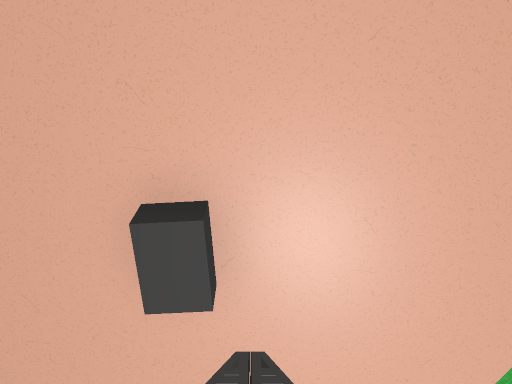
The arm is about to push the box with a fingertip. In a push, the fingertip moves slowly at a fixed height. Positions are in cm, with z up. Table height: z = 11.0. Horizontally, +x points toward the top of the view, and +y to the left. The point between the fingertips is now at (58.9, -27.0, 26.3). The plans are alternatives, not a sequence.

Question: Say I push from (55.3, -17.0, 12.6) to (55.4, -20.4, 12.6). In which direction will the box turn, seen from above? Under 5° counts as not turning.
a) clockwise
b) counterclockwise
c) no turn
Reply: c

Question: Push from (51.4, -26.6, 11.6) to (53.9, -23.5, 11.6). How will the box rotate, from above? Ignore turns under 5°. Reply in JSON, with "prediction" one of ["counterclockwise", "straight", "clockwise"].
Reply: {"prediction": "clockwise"}

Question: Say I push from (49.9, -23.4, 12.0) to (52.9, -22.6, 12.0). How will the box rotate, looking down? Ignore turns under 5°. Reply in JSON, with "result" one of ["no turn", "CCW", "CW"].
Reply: {"result": "no turn"}

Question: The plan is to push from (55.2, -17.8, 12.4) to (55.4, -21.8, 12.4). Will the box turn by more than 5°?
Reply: No

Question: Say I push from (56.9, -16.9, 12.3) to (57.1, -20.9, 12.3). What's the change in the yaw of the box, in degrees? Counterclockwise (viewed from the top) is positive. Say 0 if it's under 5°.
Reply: -32

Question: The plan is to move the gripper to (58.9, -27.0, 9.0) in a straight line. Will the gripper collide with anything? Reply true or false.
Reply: true

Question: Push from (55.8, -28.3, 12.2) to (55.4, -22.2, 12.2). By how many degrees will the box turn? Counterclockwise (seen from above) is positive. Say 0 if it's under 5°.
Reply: 0

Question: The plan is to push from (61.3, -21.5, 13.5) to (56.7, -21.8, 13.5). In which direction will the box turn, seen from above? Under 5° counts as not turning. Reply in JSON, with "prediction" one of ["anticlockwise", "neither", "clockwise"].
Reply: {"prediction": "neither"}

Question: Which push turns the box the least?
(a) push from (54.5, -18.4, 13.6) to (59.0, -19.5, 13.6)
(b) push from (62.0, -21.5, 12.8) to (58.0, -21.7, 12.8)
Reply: (b)

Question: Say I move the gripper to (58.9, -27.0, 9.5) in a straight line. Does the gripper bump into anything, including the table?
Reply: Yes.

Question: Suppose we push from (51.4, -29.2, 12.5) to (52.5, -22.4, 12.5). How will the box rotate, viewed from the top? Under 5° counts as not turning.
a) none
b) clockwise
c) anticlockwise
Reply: b

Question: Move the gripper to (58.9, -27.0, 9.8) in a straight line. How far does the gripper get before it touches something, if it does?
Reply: About 15.3 cm

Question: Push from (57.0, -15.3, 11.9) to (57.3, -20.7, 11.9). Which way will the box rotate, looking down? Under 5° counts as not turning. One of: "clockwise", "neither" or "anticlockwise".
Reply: clockwise

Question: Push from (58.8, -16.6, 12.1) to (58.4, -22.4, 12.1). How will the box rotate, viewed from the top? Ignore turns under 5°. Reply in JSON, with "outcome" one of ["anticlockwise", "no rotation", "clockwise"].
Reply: {"outcome": "clockwise"}
